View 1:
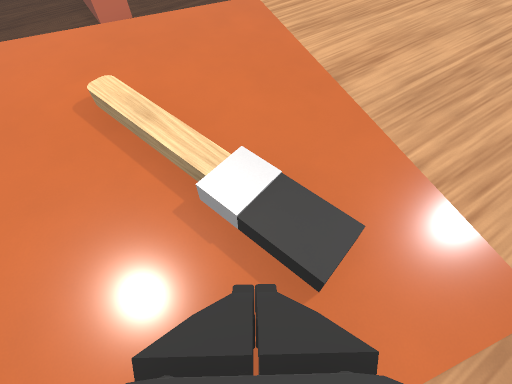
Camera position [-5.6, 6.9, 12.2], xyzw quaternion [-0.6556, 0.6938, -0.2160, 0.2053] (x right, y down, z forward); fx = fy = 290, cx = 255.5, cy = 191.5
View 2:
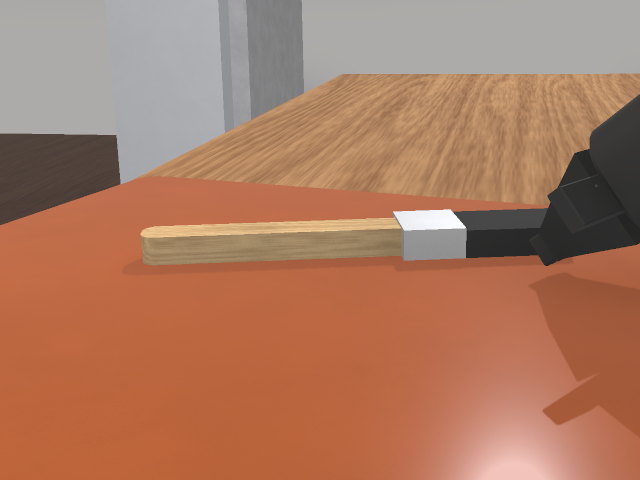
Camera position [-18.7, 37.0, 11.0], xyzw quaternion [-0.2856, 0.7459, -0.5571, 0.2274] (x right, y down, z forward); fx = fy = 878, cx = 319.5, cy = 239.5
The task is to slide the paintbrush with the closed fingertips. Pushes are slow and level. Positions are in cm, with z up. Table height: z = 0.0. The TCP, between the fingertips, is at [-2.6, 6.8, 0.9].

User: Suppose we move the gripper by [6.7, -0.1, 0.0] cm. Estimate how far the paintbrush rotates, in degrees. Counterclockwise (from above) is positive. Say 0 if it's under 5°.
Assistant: 20

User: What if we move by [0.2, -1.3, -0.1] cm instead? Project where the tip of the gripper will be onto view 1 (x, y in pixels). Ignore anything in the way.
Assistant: [286, 292]

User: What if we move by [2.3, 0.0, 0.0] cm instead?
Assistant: [251, 242]
